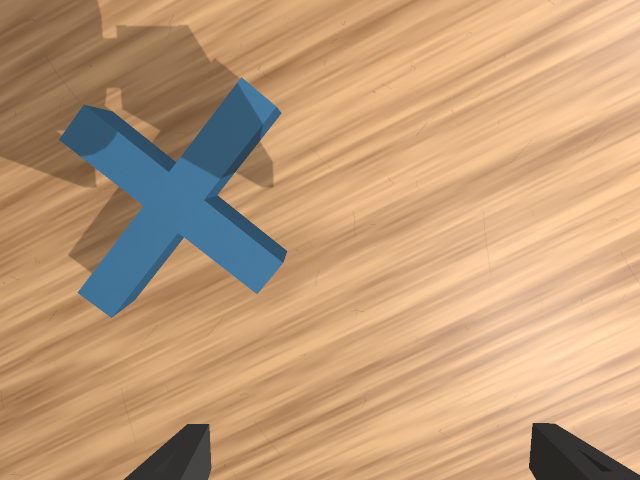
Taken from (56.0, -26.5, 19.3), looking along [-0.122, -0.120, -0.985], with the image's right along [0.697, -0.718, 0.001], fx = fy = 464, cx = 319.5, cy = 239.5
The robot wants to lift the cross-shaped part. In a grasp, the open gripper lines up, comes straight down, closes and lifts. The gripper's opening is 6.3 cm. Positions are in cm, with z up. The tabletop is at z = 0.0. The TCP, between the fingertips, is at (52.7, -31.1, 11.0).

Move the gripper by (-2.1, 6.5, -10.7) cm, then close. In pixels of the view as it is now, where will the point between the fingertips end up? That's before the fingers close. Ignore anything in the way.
(196, 222)

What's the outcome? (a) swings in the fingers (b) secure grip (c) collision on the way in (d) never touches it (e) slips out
b
